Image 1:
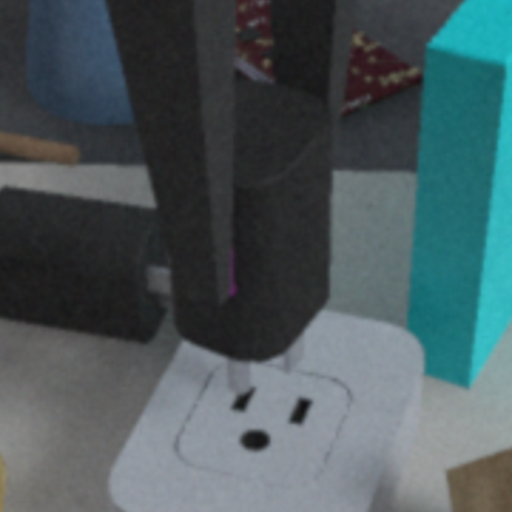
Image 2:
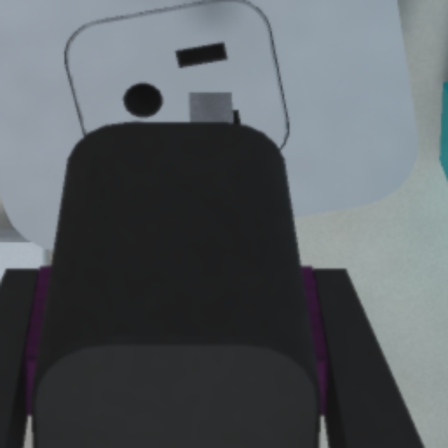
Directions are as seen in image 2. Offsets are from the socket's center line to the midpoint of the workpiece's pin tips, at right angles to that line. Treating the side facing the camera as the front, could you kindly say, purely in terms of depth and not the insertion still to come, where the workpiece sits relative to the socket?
In front of it
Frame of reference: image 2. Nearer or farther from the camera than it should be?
nearer
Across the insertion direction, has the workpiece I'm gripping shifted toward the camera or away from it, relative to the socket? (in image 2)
It has shifted toward the camera.
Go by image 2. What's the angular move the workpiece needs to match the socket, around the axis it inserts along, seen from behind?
11 degrees counterclockwise
